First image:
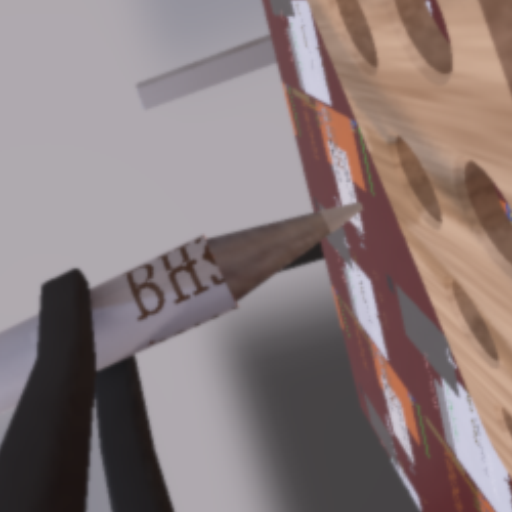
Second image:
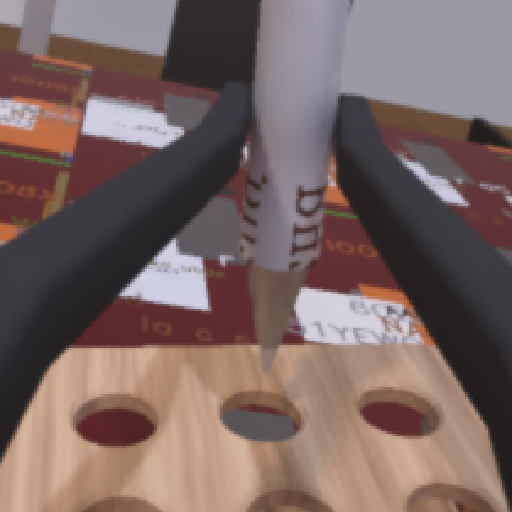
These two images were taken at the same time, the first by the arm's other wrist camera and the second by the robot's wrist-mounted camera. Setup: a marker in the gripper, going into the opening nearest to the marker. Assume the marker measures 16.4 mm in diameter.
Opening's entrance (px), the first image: (413, 181)
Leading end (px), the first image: (361, 205)
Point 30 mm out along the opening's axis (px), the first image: (261, 252)
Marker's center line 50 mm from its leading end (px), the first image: (124, 315)
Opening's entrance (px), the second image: (261, 411)
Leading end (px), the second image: (265, 371)
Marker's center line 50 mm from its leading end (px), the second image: (289, 153)
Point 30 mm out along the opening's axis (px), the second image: (274, 288)
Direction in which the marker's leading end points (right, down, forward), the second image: [-0.08, 0.95, 0.30]
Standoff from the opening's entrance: 10.0 mm
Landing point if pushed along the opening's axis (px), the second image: (261, 411)
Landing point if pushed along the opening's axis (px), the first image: (413, 181)
